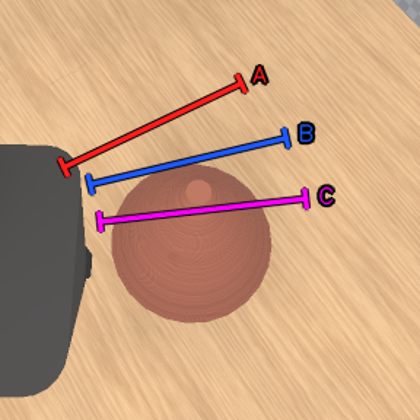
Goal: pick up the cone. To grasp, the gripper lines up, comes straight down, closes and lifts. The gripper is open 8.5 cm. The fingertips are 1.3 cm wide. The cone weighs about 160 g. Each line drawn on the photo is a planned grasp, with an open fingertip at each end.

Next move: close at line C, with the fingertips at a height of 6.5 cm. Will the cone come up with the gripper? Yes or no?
Yes
